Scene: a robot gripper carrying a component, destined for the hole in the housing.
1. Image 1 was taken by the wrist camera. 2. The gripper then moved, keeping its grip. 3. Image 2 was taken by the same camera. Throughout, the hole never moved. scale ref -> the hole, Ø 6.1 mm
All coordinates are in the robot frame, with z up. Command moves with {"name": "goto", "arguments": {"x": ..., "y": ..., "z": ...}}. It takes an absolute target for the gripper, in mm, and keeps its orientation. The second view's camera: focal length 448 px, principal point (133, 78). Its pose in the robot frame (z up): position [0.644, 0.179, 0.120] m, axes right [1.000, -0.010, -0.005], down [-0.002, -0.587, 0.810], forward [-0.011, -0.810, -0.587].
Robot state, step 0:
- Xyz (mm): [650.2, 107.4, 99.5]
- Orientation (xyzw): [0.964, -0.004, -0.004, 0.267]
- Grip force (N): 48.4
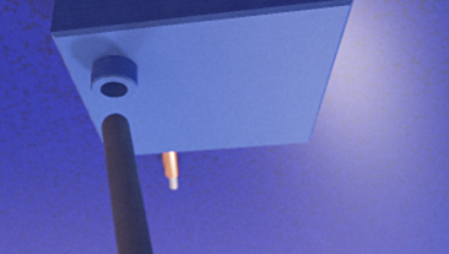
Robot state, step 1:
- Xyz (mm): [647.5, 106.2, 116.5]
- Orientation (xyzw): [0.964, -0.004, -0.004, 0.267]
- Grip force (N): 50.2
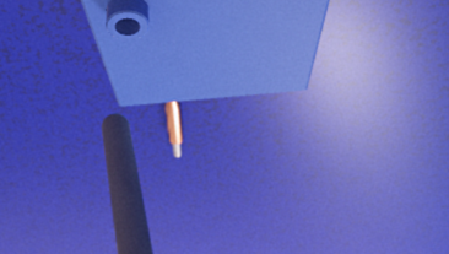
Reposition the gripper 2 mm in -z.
{"name": "goto", "arguments": {"x": 647.5, "y": 106.2, "z": 114.5}}
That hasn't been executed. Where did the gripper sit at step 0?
[650.2, 107.4, 99.5]
